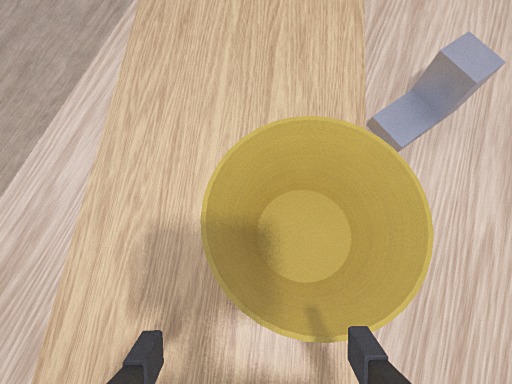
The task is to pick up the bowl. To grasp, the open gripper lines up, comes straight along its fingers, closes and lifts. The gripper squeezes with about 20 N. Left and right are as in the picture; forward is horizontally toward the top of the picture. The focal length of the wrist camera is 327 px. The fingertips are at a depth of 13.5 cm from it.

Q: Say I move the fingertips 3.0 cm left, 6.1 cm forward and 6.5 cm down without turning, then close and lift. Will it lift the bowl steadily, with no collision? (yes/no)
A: no

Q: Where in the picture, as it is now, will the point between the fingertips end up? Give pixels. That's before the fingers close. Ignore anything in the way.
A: (210, 232)

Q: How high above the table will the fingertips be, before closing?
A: 7.2 cm
